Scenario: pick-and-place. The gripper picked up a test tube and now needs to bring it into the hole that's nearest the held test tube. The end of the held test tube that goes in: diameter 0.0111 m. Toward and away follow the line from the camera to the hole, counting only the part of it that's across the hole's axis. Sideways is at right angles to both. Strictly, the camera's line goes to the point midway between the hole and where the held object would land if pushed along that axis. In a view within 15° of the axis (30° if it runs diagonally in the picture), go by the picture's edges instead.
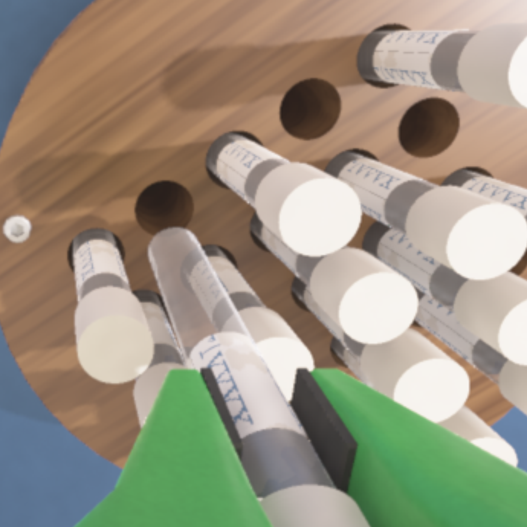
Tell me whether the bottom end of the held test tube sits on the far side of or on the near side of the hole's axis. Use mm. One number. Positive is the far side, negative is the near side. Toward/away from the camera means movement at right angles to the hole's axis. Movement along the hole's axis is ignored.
3.1

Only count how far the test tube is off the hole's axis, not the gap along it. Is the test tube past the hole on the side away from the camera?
Yes

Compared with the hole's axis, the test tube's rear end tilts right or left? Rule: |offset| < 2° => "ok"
left

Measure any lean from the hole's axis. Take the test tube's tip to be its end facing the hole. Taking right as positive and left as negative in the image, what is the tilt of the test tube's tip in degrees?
2.8°

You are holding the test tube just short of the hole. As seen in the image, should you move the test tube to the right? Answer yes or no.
Yes

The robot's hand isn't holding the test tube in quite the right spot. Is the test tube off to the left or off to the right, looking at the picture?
It's off to the left.

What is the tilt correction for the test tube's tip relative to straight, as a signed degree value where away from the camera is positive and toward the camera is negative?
+4.6°

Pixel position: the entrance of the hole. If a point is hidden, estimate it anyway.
(164, 209)

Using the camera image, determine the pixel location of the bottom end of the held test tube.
(172, 249)

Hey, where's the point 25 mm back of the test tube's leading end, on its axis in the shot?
(200, 311)

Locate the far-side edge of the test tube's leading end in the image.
(183, 266)

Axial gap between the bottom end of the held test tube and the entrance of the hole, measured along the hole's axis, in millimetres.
16.0 mm

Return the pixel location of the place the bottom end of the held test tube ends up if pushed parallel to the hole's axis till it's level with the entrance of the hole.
(159, 225)

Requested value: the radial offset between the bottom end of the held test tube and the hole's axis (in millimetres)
4.4

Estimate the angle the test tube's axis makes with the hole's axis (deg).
5.3
